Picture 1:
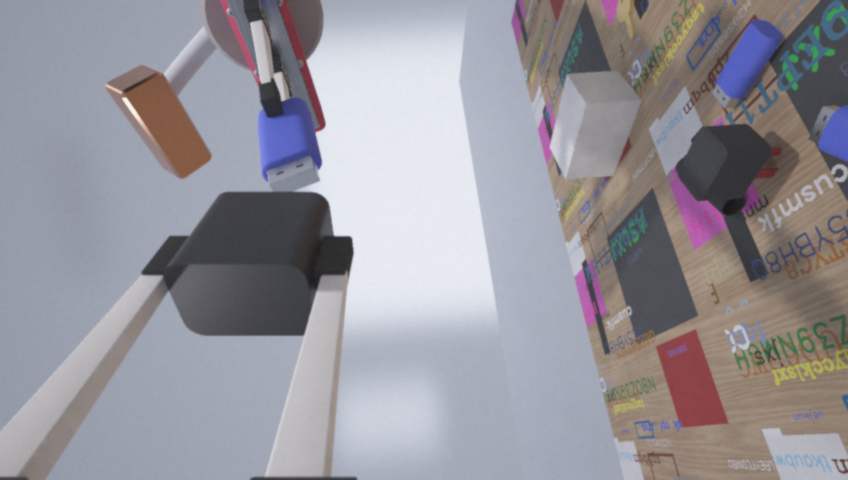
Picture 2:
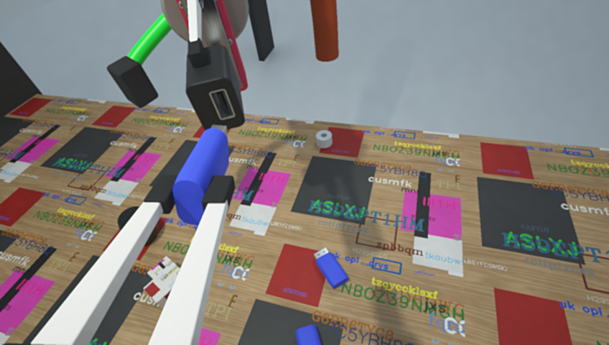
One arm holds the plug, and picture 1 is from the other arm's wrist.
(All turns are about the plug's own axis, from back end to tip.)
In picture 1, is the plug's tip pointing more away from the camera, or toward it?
toward

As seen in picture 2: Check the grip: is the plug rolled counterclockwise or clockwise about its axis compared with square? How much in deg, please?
5° clockwise

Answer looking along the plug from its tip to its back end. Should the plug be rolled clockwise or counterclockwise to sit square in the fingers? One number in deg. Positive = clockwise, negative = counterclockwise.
5

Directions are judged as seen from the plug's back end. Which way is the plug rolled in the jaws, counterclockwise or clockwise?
clockwise
